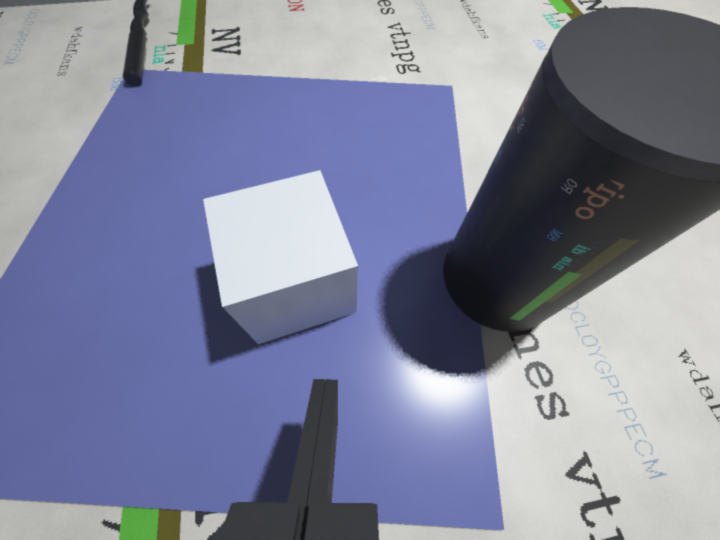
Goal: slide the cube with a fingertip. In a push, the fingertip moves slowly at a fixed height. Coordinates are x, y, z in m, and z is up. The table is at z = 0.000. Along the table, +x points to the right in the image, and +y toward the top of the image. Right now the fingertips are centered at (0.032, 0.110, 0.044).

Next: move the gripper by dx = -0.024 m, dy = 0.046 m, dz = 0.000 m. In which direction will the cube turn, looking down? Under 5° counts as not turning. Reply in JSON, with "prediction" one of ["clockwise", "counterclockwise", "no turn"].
{"prediction": "clockwise"}

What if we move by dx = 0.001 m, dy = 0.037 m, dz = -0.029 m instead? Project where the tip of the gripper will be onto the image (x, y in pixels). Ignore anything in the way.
(336, 325)

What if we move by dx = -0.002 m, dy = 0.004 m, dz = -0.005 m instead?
(322, 390)

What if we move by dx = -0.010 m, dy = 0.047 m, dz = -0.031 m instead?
(315, 308)
